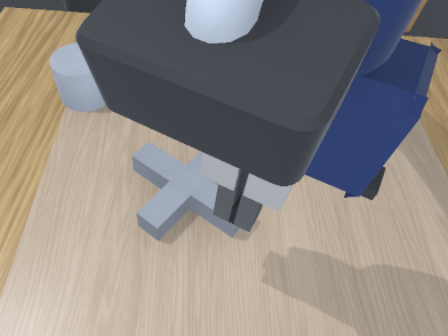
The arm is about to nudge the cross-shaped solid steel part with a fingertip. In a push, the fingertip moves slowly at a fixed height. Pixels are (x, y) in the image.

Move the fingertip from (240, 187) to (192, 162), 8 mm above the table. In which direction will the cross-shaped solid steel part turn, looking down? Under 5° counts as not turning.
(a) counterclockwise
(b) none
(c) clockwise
a
